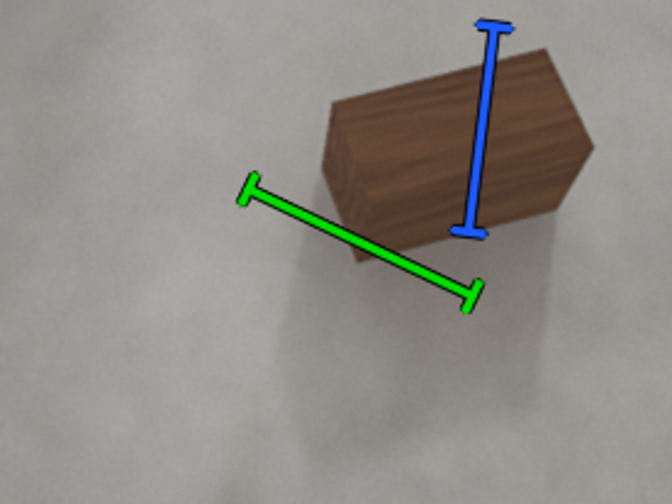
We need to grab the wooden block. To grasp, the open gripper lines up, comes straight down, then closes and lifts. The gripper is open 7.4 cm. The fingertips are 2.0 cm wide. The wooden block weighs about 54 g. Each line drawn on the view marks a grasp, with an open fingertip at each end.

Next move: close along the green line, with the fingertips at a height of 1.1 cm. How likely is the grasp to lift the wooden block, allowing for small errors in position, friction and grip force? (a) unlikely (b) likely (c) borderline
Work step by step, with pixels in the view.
Open fingertips: (248, 189) and (472, 296)
Way in: clear.
The fingers overlap it by 2.8 cm from their tips.
They meet a corner or a slope.
That's too steep for friction to hold.
Answer: a
